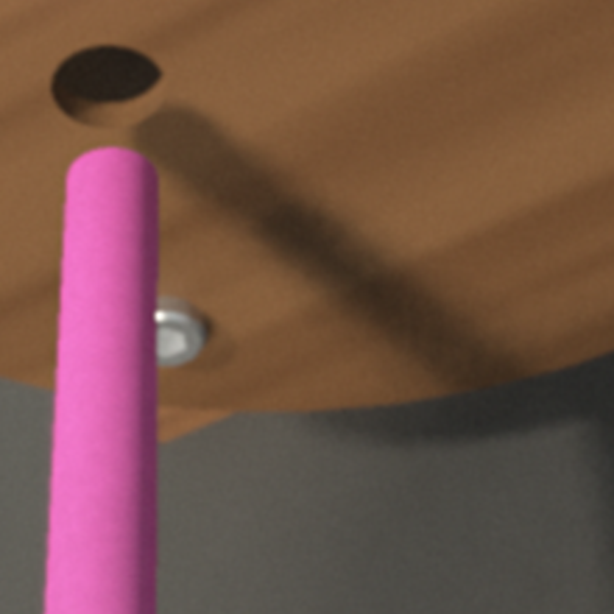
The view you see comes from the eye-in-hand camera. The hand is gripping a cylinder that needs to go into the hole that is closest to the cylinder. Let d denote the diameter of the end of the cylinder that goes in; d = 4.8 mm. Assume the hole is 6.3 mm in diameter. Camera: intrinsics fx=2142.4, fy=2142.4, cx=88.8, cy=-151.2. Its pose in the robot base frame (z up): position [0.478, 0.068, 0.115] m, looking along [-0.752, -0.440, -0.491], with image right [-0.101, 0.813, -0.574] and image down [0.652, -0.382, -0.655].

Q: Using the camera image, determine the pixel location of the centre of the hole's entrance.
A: (108, 87)
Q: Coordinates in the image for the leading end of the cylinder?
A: (113, 180)
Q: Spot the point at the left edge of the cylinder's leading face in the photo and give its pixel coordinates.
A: (67, 179)
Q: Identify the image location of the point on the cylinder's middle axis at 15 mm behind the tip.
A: (106, 417)
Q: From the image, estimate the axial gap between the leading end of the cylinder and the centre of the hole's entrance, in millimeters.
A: 7
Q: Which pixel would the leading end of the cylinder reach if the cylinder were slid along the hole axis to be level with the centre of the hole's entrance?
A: (113, 91)
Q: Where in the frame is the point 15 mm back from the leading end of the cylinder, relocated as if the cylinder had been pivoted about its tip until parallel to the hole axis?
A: (112, 416)
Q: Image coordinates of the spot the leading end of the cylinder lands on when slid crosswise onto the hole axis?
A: (107, 176)
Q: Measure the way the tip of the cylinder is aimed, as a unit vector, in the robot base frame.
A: [-1.00, -0.09, -0.01]
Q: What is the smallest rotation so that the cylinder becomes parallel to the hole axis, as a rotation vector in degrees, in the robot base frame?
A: [0, 0, 1]
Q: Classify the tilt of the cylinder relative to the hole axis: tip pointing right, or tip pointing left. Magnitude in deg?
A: 1° right
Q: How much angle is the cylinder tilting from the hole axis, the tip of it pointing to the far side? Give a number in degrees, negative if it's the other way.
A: 0
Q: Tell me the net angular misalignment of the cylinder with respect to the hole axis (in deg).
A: 1
